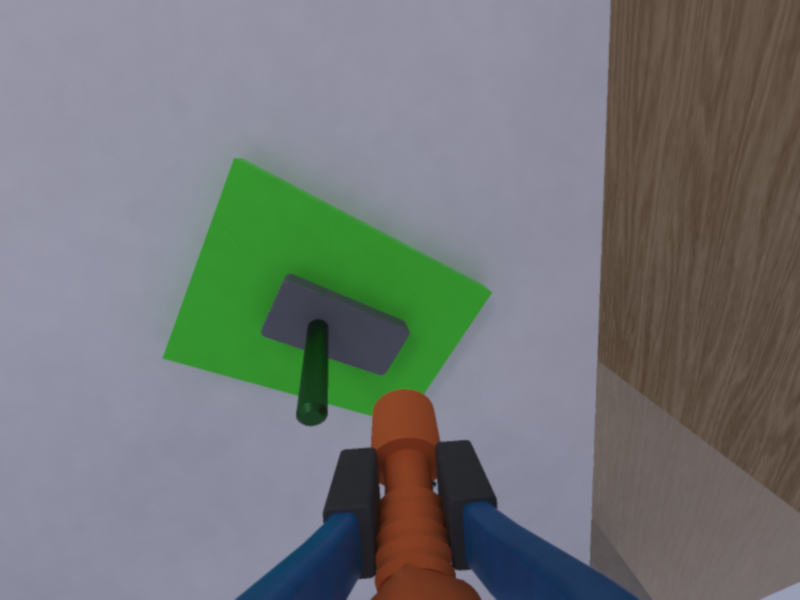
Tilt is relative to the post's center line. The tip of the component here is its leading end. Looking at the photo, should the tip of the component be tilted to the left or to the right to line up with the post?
To the left.
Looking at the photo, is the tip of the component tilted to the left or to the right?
To the right.
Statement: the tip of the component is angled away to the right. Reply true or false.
true
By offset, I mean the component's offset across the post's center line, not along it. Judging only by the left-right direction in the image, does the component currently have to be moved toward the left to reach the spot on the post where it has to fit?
Yes
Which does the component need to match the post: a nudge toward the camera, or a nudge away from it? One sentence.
It needs a nudge toward the camera.
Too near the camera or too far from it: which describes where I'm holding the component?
Too far from it.
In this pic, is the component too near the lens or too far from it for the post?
Too far
